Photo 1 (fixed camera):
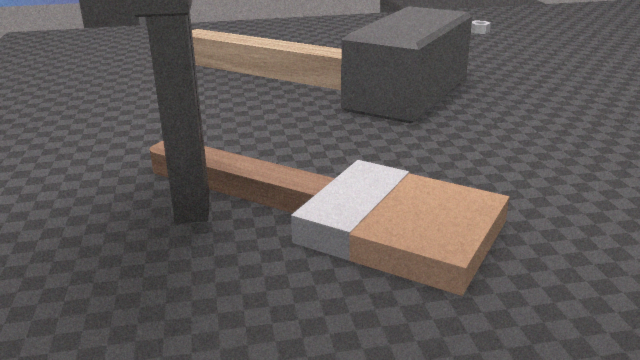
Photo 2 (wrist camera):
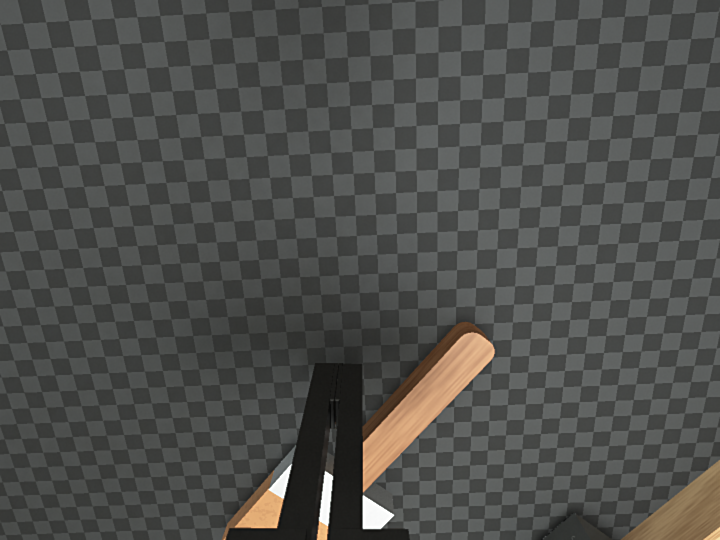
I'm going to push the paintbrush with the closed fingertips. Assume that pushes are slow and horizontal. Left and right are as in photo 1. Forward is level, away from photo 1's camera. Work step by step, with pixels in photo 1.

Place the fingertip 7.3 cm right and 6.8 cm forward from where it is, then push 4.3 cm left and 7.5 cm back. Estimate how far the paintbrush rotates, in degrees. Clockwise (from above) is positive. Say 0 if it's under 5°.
Center of mass: (339, 201)
Path: (358, 142) to (263, 217)
Looking along the push, its line passes 2.0 cm right of the center of mass.
Pushing on the right turns it counterclockwise.
Answer: -36
